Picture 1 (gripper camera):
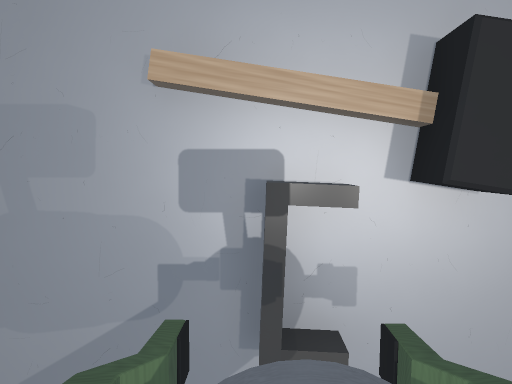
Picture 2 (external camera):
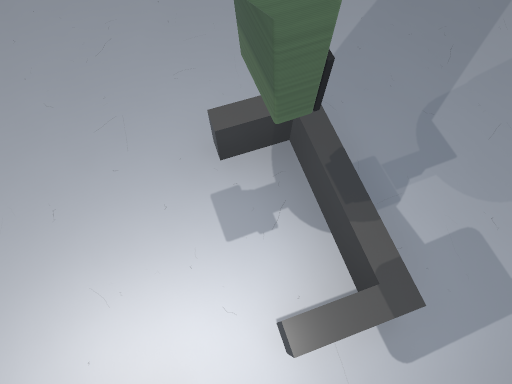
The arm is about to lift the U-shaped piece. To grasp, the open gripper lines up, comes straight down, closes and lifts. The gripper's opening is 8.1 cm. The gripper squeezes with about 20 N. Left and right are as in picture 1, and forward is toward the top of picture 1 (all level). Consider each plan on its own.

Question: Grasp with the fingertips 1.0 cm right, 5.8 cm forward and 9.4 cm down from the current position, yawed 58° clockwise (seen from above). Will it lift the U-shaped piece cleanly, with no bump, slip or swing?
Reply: No

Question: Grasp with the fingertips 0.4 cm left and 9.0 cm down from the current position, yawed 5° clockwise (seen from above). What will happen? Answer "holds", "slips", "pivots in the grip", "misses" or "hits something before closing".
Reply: misses

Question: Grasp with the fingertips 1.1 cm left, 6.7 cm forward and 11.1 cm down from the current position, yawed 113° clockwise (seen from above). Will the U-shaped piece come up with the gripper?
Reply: No.

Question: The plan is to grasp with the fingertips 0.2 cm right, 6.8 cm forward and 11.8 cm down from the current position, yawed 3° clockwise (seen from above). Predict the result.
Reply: A finger hits the U-shaped piece on the way in.

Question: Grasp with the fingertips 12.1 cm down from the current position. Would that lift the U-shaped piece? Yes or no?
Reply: Yes

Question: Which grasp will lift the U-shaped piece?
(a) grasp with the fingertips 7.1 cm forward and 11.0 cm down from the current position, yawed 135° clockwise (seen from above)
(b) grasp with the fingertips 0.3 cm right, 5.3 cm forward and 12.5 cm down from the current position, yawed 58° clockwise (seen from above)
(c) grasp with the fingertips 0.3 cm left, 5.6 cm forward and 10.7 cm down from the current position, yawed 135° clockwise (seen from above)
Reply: (b)

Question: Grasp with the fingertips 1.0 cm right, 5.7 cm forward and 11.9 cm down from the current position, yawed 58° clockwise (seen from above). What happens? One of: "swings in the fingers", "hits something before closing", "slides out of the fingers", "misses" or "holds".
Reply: holds

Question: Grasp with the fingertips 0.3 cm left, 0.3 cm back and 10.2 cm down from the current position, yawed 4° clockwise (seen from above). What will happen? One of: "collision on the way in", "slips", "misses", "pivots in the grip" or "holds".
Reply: holds

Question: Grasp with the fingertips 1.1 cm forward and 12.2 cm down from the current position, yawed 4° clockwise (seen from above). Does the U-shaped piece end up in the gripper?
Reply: Yes.

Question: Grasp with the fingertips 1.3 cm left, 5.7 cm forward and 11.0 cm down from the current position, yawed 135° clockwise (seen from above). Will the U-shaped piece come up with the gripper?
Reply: No.

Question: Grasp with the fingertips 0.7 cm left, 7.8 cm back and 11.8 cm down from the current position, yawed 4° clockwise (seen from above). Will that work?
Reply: No.
